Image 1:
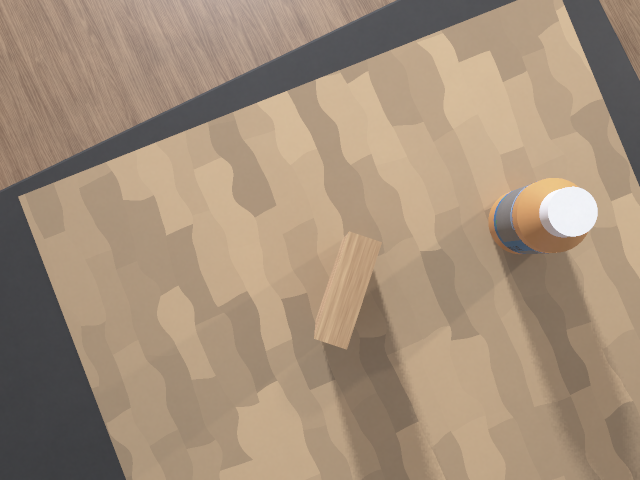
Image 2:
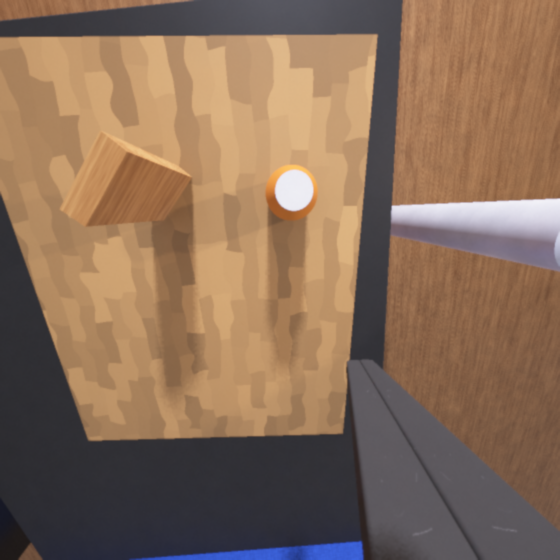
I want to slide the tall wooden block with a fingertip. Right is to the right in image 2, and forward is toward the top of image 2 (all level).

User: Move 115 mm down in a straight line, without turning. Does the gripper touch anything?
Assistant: No.
